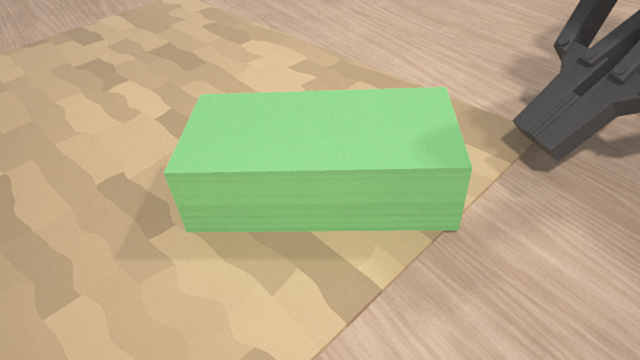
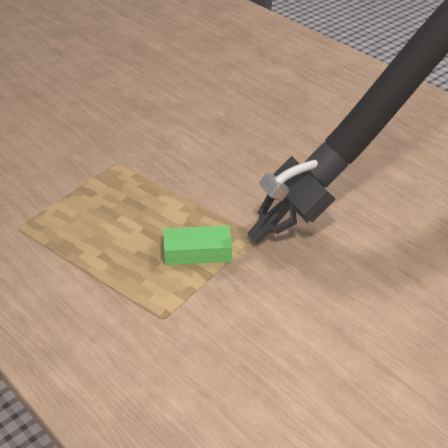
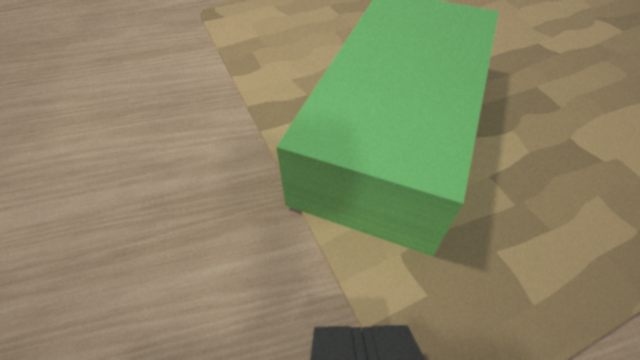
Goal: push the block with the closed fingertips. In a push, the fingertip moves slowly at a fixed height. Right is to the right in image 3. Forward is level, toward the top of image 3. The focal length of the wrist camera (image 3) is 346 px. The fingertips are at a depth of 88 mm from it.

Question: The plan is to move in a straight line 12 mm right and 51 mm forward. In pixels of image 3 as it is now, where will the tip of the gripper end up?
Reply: (386, 185)

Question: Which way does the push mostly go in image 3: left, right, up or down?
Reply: up

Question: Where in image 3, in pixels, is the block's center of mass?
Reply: (401, 100)

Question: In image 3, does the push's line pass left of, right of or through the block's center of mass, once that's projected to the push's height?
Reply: Through it

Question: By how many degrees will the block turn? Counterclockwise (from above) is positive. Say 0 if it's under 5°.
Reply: 0

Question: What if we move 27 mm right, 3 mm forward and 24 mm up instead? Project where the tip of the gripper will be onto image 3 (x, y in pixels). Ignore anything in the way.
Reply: (502, 304)
